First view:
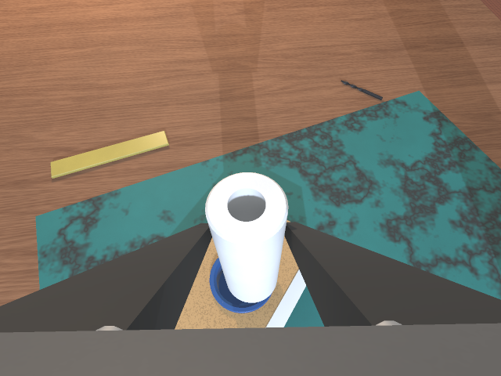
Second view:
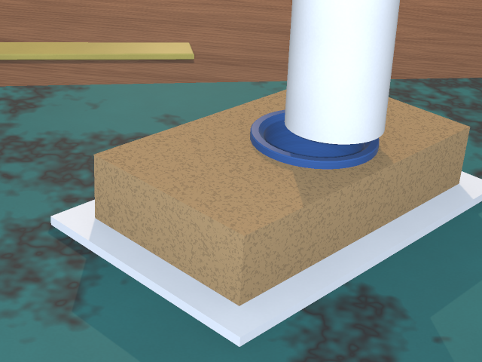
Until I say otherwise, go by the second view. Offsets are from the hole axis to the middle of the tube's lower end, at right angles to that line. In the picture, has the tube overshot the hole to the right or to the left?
It has overshot to the right.

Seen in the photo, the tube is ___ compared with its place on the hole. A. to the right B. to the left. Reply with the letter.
A

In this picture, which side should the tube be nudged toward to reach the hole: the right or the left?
It should be nudged toward the left.

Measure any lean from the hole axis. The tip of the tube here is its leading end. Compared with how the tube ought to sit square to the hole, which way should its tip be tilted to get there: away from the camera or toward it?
Away from the camera

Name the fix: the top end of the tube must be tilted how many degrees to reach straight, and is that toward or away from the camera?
2 degrees toward the camera

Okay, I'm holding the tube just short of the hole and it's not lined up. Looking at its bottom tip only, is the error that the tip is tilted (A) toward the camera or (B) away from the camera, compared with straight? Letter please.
A
